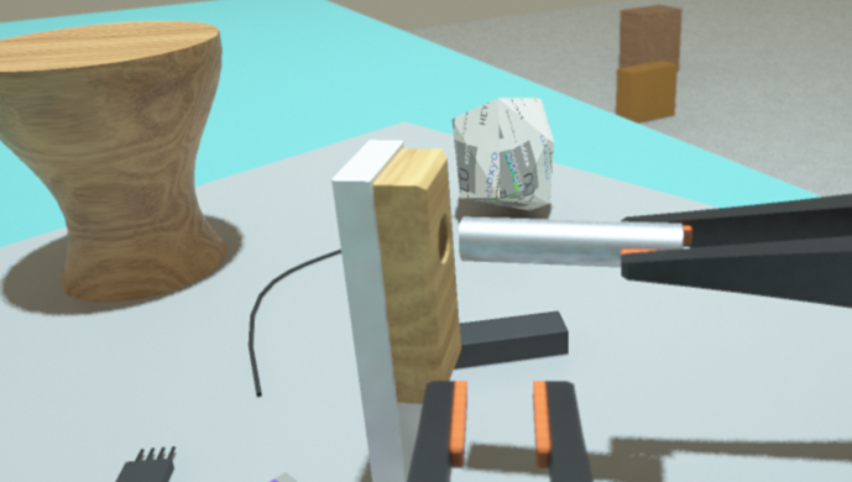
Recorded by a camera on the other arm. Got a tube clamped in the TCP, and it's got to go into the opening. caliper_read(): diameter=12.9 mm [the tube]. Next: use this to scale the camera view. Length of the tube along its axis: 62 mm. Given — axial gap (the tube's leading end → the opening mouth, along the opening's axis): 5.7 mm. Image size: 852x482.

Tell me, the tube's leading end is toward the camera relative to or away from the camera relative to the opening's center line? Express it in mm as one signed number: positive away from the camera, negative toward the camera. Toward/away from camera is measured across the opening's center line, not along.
0.0
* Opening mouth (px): [444, 238]
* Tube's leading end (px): [463, 239]
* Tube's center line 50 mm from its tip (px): [637, 245]
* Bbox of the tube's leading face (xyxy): [458, 217, 467, 261]
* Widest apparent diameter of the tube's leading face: 44 px
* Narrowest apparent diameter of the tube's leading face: 9 px
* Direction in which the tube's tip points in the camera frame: [-0.99, -0.03, 0.17]
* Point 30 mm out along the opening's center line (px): [546, 241]
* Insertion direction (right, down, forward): [-0.99, -0.03, 0.16]
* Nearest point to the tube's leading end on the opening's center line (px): [463, 239]
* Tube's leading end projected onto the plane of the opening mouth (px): [444, 238]
